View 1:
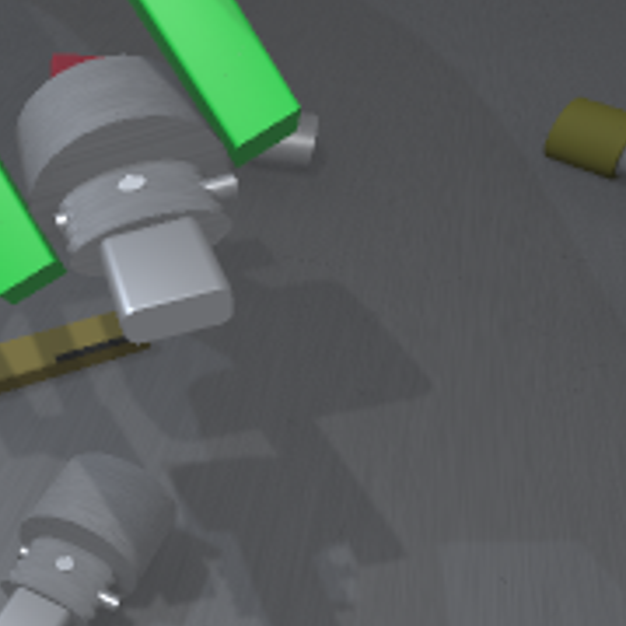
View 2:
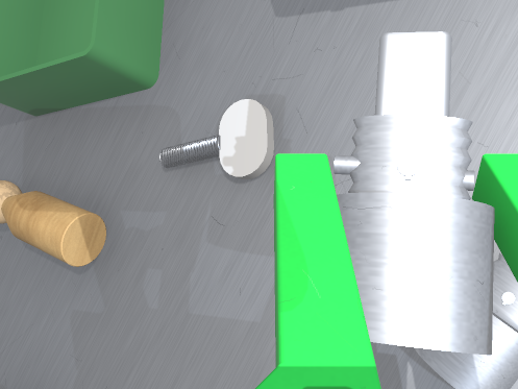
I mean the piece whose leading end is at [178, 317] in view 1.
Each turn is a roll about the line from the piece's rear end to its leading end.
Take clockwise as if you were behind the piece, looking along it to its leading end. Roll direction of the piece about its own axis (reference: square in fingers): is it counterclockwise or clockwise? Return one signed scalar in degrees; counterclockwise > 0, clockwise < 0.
17

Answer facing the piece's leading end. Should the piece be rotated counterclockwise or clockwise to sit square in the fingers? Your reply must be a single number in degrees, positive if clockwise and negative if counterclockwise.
-17

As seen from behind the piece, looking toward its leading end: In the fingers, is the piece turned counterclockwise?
yes

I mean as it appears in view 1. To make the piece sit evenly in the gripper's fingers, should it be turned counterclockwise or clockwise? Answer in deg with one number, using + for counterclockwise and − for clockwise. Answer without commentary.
17

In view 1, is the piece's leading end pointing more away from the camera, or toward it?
toward
